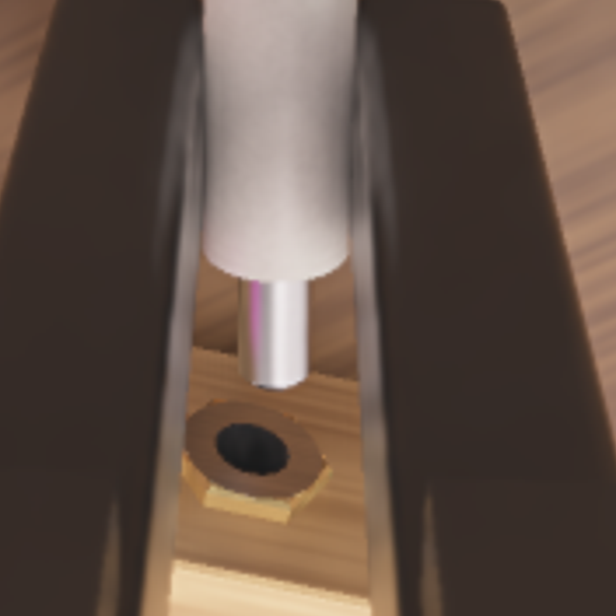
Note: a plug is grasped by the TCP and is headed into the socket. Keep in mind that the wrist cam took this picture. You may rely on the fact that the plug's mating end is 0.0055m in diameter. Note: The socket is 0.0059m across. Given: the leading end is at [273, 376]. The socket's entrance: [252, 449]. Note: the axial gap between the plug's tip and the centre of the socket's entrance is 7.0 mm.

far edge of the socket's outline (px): [259, 426]
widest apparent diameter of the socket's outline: 77 px
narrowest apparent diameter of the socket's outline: 49 px
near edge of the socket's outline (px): [244, 473]
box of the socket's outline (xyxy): [214, 423, 289, 475]
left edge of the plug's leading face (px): [248, 374]
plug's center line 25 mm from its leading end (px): [278, 70]
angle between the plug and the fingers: 90°
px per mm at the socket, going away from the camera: 8.3
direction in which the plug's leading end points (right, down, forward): [-0.01, 0.92, 0.38]
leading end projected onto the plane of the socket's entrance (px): [251, 447]
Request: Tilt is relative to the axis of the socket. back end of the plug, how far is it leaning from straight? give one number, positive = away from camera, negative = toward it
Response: +4°
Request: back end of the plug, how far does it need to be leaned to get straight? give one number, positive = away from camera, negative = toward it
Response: -4°
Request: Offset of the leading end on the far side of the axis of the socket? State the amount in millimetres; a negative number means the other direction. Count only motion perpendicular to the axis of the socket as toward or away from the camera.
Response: 0.2
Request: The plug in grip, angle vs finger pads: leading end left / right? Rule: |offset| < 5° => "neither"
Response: neither
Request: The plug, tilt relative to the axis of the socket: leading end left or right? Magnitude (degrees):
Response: right, 14°
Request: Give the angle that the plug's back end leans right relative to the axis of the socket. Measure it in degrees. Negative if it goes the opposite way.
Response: -14
